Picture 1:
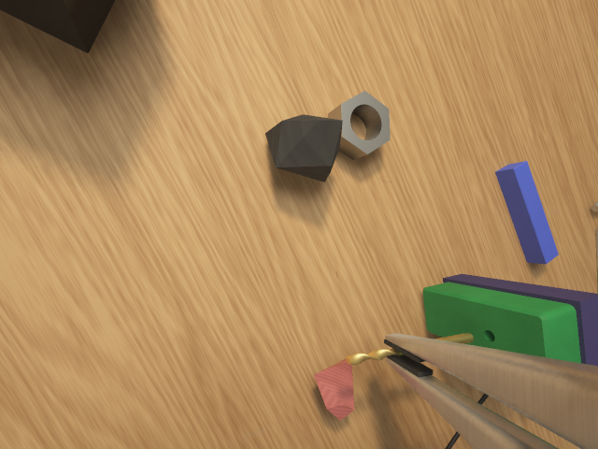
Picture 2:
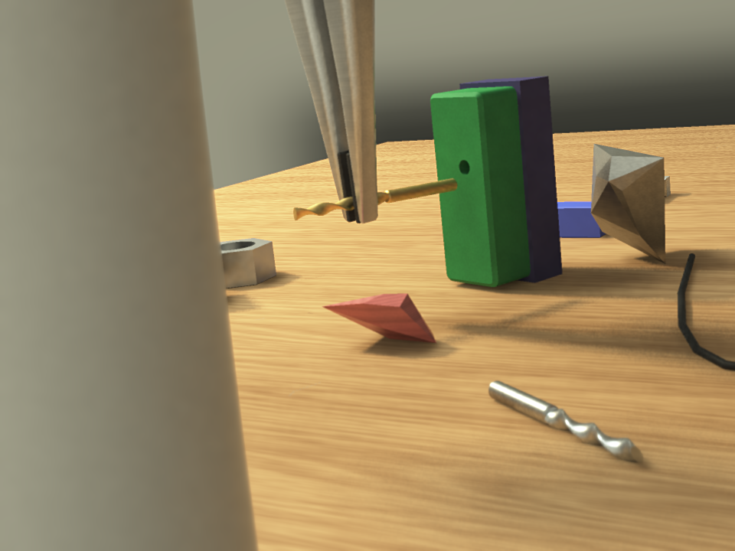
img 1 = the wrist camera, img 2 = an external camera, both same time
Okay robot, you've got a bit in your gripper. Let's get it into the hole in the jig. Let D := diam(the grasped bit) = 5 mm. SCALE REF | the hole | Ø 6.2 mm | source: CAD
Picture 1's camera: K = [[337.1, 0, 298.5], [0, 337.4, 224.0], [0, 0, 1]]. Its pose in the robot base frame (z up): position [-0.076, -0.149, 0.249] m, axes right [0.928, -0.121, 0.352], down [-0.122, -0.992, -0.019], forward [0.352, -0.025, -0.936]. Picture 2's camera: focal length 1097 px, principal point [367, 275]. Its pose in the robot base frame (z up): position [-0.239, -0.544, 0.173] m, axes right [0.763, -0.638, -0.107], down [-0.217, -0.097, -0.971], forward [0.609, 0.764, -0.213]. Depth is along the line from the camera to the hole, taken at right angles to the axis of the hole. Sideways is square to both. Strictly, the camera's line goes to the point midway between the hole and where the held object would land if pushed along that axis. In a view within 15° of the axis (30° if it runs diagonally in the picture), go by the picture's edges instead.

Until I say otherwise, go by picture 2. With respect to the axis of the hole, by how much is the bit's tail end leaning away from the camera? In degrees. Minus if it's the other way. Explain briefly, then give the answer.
If it were straight, the bit would be seen about 47° from end-on
It's seen about 53° from end-on
Its tail end leans 53 - 47 = 6° away from the camera, so its leading end points toward the camera
So: 6
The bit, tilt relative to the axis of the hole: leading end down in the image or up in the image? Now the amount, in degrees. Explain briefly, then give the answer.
Leading end at [454, 184]
50 mm back along its center line: [351, 203]
If it were straight, that would be at [358, 206]
The difference has a component of 4.4 px up in the image
At about 2.65 px/mm, that's 4.4 / 2.65 = 1.7 mm
Its tail end leans asin(1.7 / 50) = 2° that way, so its leading end points down in the image
So: Down, 2°
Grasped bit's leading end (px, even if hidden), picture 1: [470, 337]
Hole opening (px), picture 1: [489, 336]
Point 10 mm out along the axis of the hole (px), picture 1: [475, 340]
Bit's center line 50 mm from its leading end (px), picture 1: [393, 352]
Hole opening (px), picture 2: [464, 167]
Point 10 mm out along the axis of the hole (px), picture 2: [446, 171]
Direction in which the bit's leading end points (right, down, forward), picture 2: [0.83, -0.19, 0.53]
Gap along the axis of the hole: 7.2 mm
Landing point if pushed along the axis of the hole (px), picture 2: [466, 181]
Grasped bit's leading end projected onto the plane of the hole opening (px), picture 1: [480, 334]
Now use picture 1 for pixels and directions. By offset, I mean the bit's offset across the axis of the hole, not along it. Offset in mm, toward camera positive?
-5.4 mm
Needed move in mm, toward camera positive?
5.4 mm
